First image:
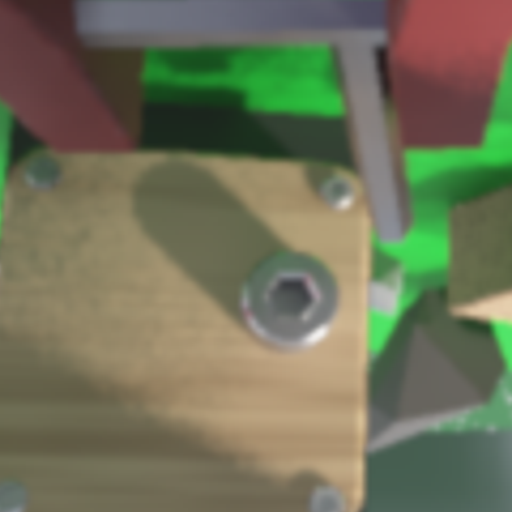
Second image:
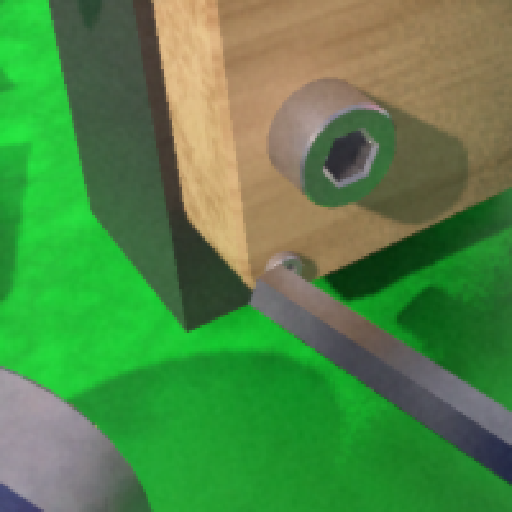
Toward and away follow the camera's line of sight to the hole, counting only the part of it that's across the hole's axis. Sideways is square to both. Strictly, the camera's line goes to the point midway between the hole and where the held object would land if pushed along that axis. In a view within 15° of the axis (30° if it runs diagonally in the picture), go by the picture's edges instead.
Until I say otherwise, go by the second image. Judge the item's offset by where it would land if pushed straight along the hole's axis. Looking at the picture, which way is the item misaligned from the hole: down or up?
Down

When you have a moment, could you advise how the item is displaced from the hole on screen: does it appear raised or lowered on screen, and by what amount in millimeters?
Lowered, 18 mm

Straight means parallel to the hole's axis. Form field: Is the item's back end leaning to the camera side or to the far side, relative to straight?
The back end leans 7° to the far side.

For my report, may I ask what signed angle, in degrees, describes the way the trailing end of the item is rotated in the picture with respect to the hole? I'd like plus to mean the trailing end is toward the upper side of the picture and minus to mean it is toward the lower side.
+10°

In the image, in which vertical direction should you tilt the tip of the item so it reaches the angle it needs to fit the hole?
Up
